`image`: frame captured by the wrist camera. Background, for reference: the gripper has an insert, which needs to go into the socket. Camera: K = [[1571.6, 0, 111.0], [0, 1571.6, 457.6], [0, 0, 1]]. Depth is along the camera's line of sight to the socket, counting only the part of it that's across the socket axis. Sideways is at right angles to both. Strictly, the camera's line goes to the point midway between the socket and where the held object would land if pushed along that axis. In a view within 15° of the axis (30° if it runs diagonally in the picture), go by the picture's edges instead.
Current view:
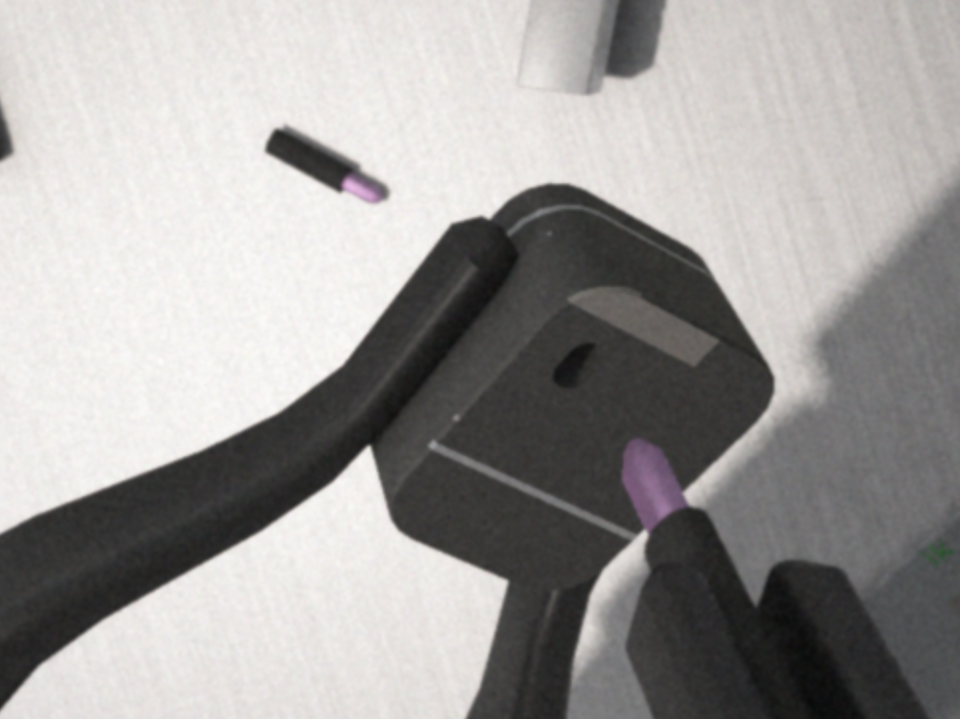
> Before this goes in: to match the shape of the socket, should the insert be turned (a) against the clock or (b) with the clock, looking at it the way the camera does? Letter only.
b
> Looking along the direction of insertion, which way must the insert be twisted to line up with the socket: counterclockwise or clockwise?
clockwise
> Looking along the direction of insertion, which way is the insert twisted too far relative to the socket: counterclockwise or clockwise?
counterclockwise
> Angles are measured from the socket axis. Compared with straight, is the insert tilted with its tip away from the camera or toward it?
It's tilted with its tip toward the camera.
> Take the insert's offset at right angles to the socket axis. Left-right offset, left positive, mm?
-1.1 mm
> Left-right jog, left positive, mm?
1.1 mm
